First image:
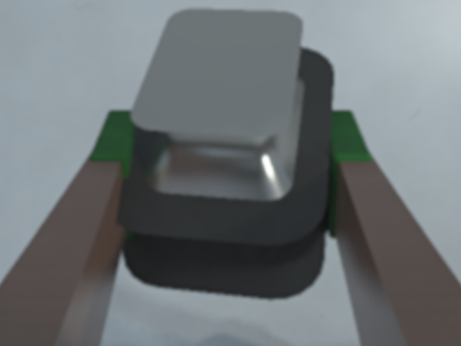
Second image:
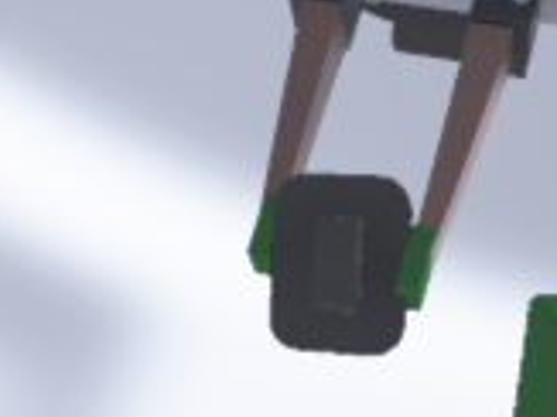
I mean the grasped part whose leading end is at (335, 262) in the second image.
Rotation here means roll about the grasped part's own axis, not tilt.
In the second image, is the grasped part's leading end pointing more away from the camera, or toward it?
toward
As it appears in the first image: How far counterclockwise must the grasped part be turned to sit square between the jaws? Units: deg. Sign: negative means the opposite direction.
9.4
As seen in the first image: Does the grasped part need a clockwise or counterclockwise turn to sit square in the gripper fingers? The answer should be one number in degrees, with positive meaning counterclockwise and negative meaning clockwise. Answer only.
9.4
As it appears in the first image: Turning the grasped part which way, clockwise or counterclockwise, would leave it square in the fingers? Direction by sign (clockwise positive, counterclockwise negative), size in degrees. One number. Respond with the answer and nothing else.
-9.4
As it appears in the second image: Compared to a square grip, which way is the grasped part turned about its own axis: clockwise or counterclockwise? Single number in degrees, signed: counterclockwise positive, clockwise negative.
9.4
